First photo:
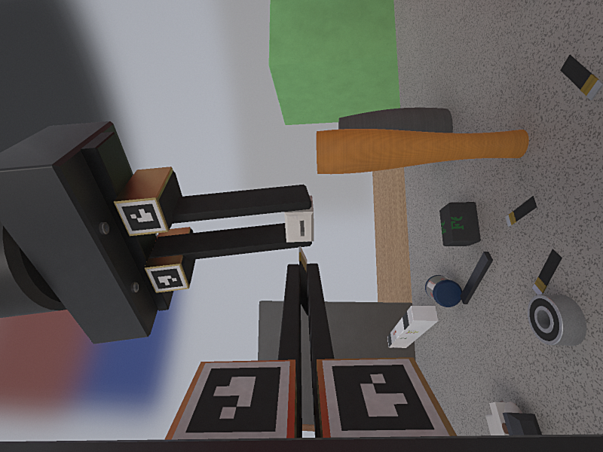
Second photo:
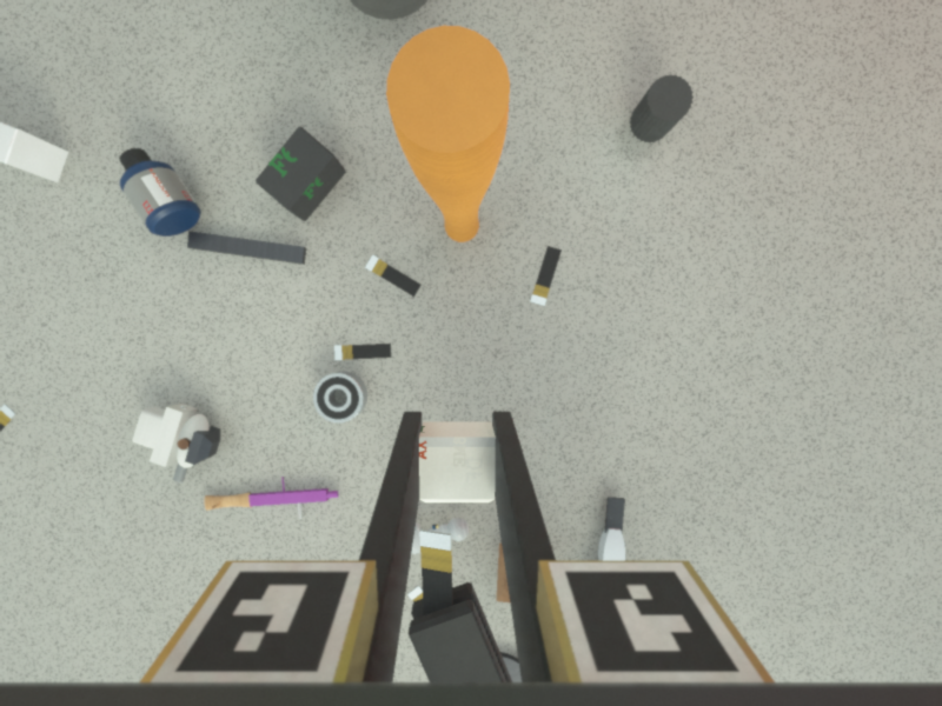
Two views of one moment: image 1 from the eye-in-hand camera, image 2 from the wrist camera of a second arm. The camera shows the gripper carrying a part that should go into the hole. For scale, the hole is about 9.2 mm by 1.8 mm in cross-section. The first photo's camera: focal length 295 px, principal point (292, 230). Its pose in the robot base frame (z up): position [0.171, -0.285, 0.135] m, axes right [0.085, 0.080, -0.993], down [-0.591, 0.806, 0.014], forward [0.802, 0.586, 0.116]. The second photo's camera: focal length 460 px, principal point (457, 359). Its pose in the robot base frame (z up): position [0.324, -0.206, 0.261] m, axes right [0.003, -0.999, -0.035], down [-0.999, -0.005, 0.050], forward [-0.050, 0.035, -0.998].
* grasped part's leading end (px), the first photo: (303, 253)
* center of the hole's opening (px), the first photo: (302, 228)
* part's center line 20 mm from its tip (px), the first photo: (303, 284)
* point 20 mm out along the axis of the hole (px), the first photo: (303, 256)
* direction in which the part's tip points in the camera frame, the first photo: [0.02, -0.57, 0.82]
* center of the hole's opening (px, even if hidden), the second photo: (457, 490)
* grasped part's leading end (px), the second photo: (435, 532)
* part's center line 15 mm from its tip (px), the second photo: (437, 587)
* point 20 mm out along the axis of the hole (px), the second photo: (457, 564)
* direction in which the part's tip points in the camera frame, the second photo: [-0.03, -0.99, -0.12]
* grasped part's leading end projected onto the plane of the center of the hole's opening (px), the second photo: (435, 490)
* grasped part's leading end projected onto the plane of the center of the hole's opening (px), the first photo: (302, 238)
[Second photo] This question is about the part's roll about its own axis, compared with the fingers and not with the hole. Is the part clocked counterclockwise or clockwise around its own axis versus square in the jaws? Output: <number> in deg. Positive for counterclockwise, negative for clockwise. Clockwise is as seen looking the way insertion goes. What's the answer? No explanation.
19
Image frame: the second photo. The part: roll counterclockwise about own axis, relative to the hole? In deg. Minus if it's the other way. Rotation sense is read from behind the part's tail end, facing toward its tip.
19
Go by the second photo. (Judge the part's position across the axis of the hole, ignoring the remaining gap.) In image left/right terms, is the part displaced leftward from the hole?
Yes
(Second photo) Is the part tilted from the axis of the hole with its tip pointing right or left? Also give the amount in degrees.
1 degree left
